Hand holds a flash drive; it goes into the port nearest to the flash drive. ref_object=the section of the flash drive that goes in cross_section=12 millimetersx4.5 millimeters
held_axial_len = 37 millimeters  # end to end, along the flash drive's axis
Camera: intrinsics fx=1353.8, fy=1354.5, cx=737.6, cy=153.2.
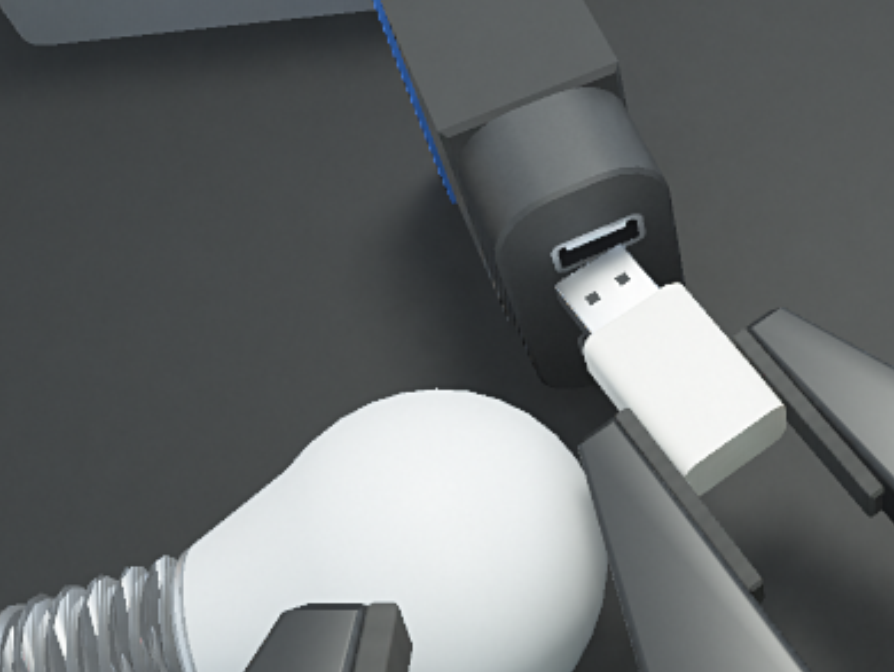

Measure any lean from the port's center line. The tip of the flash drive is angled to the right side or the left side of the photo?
It is angled to the left side.
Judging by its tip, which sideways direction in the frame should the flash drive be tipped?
Right
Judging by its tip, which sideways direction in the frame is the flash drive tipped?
Left
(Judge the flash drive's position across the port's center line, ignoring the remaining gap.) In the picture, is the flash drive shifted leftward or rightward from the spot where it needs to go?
It's shifted leftward.
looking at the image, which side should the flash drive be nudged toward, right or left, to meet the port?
right
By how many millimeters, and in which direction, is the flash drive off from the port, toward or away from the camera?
3.6 mm away from the camera
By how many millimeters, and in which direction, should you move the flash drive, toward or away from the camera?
3.6 mm toward the camera
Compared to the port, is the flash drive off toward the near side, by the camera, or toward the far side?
Toward the far side, 3.6 mm.
